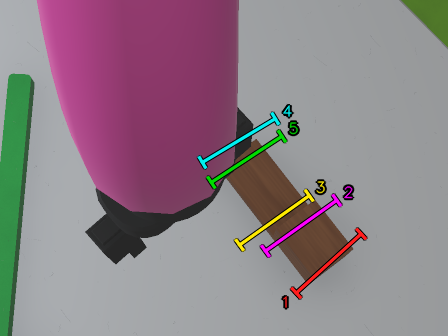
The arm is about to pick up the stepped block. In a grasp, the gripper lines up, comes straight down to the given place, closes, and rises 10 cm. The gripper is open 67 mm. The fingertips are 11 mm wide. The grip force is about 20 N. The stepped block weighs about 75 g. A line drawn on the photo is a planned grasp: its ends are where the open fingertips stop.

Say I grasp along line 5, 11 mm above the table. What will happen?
It's held firmly, and lifts cleanly.
